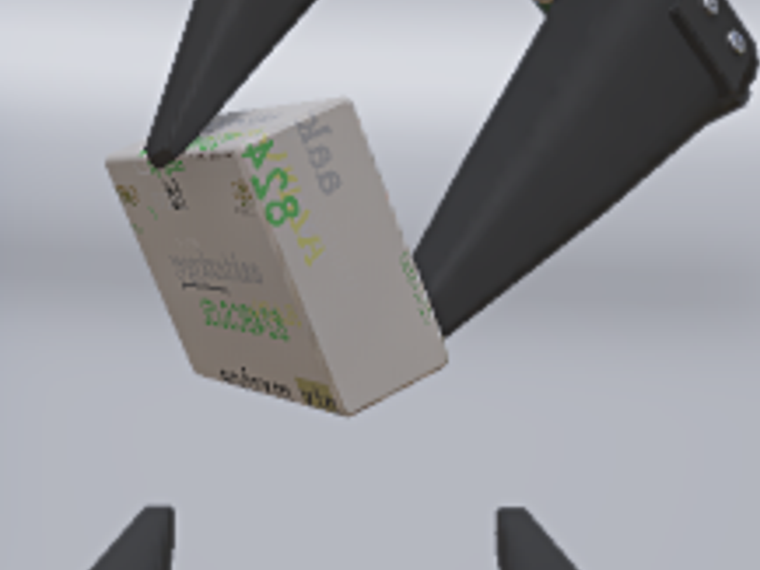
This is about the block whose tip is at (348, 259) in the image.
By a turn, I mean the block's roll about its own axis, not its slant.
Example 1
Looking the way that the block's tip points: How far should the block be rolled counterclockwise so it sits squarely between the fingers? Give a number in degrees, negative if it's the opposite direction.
-18
